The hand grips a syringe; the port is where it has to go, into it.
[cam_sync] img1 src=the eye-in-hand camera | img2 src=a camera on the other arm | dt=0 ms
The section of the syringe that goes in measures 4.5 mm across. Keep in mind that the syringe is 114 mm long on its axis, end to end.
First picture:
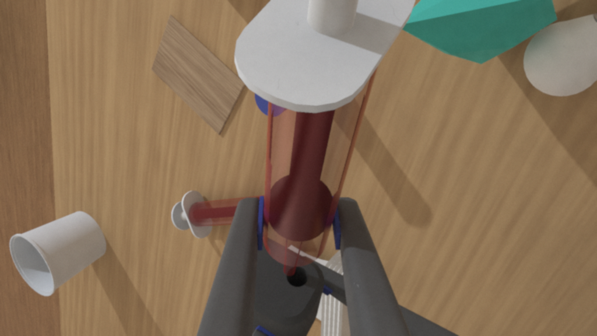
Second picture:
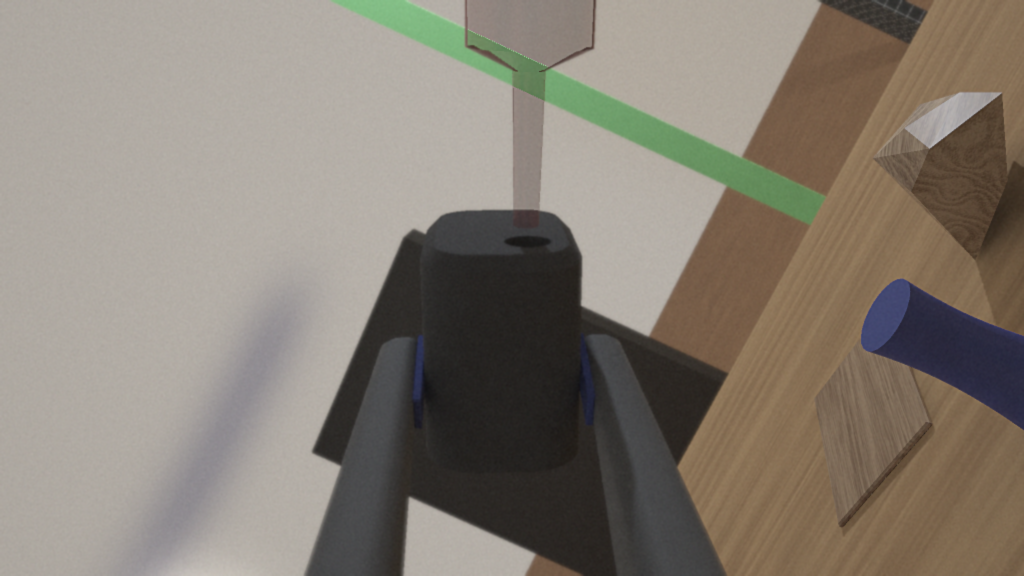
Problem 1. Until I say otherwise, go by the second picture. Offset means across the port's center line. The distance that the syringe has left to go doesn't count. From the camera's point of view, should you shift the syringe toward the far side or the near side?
The near side
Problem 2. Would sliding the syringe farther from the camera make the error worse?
Yes
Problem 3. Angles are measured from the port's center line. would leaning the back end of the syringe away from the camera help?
yes
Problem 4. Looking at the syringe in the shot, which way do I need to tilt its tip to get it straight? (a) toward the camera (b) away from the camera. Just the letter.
a
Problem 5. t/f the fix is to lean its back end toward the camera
false
